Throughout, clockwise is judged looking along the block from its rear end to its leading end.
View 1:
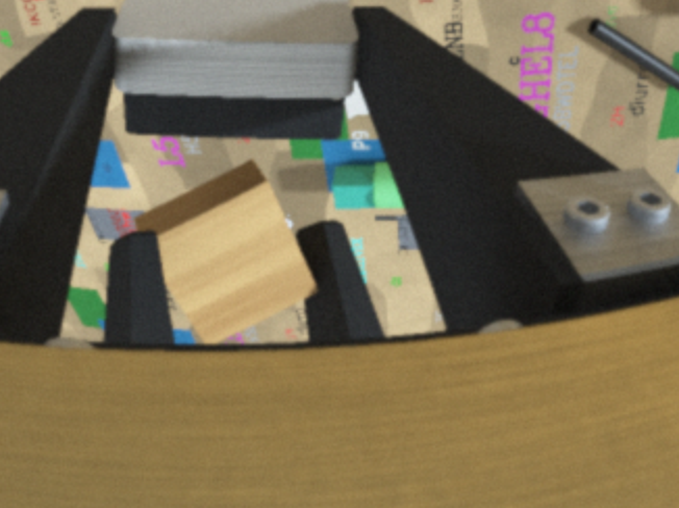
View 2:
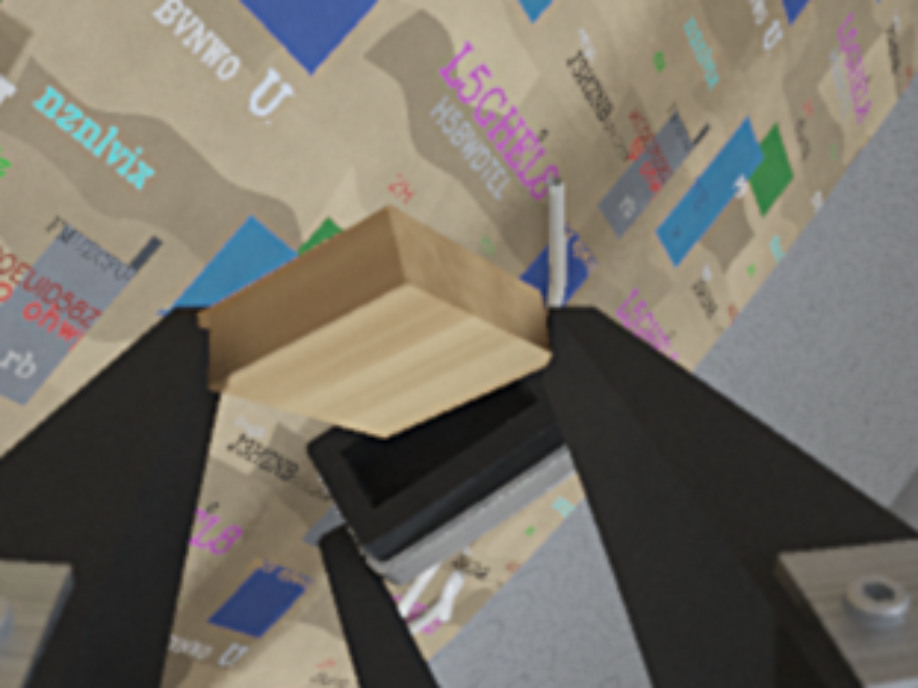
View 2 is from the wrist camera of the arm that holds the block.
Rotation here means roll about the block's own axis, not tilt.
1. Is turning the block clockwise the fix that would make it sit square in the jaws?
Yes

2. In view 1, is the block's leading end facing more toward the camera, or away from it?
Toward
